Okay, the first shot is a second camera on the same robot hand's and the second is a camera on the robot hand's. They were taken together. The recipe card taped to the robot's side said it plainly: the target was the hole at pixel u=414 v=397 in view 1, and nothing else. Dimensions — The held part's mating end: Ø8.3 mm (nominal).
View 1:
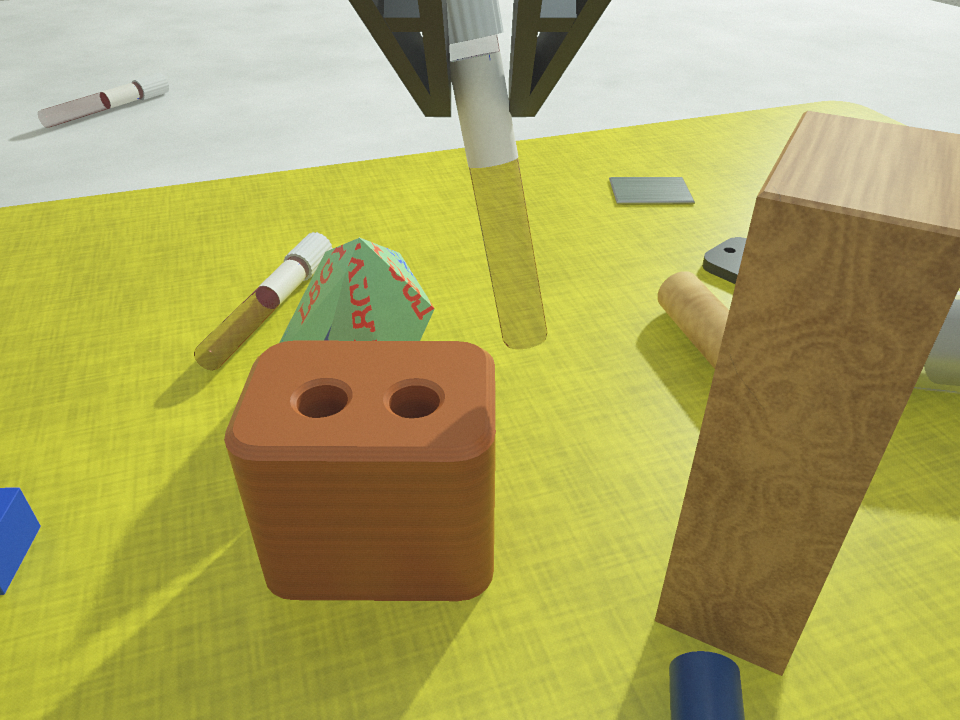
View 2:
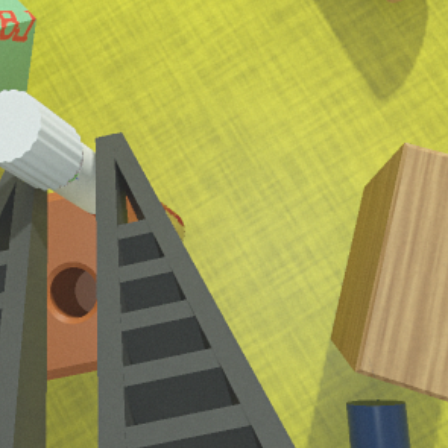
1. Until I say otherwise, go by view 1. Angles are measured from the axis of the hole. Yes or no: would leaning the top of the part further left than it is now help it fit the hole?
no
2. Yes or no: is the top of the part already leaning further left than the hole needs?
yes
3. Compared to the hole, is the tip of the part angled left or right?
Right.
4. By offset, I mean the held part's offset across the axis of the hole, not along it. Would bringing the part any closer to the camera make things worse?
No
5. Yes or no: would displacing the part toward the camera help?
Yes
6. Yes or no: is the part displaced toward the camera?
No
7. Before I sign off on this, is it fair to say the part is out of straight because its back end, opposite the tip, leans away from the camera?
Yes
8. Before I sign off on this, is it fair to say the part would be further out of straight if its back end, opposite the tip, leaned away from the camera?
Yes
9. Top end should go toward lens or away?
toward
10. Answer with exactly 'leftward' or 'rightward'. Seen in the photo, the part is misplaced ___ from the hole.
rightward
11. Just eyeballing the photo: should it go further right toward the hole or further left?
It should go further left.
